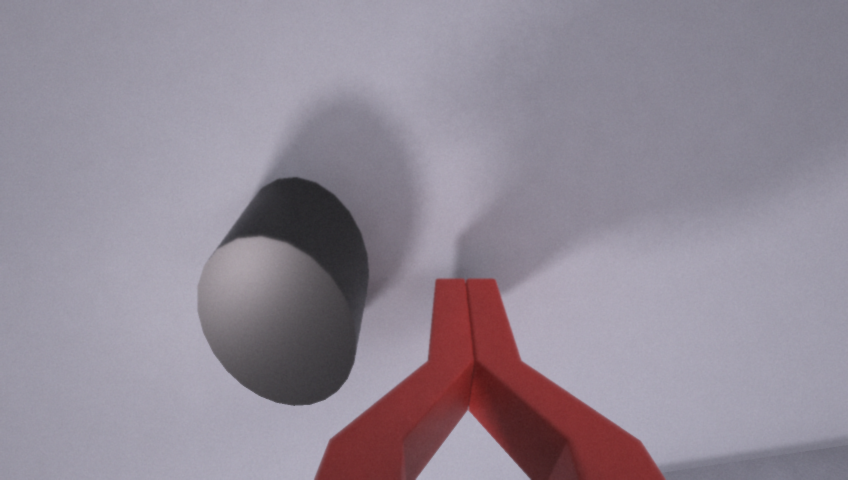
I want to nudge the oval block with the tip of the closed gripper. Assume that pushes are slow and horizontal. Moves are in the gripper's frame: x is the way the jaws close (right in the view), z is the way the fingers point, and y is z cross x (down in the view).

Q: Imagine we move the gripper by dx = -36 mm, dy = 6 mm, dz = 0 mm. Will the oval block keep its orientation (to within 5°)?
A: No.
